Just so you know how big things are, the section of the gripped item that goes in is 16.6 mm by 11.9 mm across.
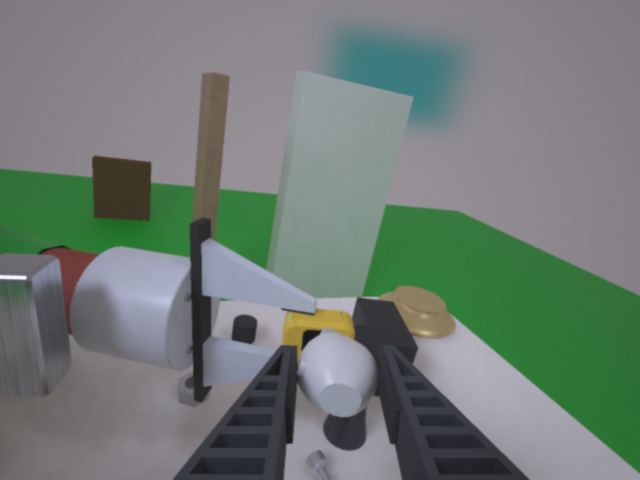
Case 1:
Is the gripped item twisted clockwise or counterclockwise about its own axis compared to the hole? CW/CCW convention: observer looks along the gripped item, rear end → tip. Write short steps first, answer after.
Across its tip, its midline runs from (321, 334) to (345, 344)
Matched to the hole, that would run from (320, 339) to (346, 340)
So it's rolled about 20° clockwise
=> clockwise
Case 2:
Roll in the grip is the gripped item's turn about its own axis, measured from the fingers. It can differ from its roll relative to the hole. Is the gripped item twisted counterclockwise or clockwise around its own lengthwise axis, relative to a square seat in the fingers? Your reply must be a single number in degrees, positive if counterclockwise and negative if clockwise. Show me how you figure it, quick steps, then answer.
Across its tip, its midline runs from (321, 334) to (345, 344)
Square in the fingers, that would run from (320, 339) to (347, 340)
So it's rolled about 25° clockwise
=> -25
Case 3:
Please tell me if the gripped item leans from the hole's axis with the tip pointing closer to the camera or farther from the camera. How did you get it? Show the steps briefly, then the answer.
If it were straight, the gripped item would be seen about 34° from end-on
It's seen about 30° from end-on
Its rear end leans 34 - 30 = 4° closer to the camera, so its tip points farther from the camera
=> farther
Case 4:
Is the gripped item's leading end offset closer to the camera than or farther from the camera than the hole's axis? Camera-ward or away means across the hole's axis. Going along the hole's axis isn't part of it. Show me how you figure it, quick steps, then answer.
Tip at (333, 340), hole at (320, 342)
Gap along the axis ≈ 16.5 mm
Pushed straight in, it lands at (332, 321)
Its miss has a component of 20.5 px closer to the camera
Scale that way ≈ 1.61 px/mm
Offset = 20.5 / 1.61 = 12.7 mm
=> closer
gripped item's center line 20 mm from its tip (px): (336, 363)
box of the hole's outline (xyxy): [302, 330, 339, 355]
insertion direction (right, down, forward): [-0.01, -0.33, 0.94]
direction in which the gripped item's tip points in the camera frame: [-0.02, -0.26, 0.96]
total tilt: 4°
